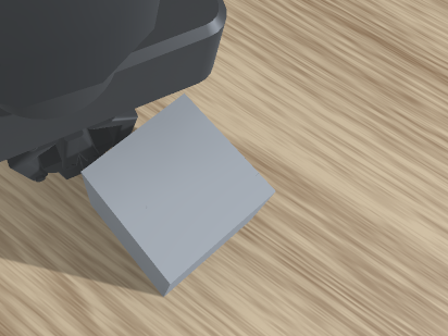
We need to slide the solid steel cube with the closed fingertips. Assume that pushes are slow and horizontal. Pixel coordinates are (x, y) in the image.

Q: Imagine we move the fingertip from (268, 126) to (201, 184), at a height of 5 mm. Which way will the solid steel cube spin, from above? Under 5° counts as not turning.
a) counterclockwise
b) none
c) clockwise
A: b
